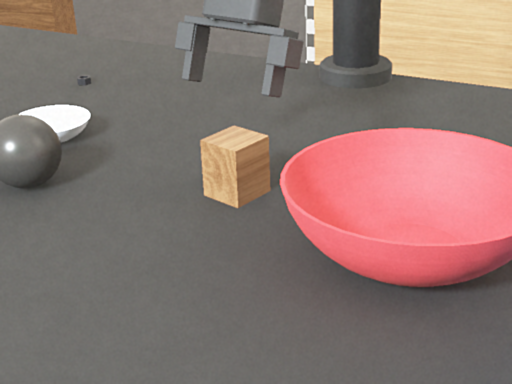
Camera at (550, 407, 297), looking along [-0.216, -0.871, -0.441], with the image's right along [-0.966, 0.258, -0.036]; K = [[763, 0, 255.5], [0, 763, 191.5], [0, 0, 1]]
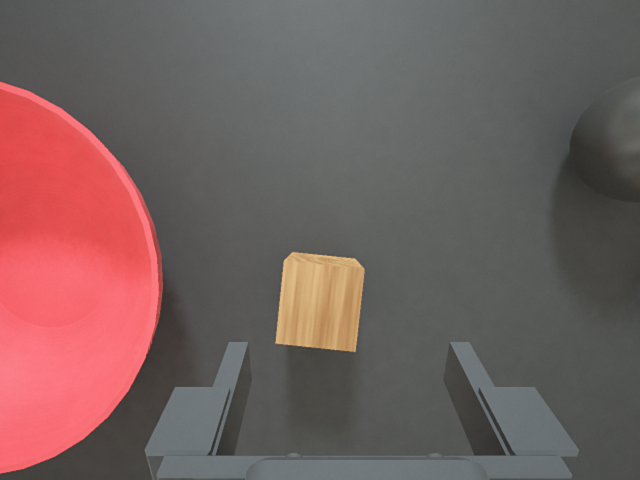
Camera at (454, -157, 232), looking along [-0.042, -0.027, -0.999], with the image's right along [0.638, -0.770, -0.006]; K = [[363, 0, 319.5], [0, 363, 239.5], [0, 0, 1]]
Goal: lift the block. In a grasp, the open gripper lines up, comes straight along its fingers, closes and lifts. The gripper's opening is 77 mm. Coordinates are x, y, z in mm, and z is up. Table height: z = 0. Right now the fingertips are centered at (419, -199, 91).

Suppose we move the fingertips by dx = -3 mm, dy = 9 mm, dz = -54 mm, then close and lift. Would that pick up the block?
Yes.

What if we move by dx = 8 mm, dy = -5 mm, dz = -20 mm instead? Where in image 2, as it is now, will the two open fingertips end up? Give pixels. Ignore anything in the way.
(280, 336) and (451, 335)

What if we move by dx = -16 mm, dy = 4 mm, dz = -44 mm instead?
(242, 345) and (390, 345)

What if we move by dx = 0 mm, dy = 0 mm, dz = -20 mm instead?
(259, 342) and (430, 342)

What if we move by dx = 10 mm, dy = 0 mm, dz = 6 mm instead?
(263, 346) and (467, 345)

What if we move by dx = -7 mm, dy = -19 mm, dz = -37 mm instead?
(285, 365) and (439, 365)

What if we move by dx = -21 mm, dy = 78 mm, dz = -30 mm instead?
(108, 266) and (270, 265)

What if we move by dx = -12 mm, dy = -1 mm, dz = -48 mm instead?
(255, 344) and (400, 343)
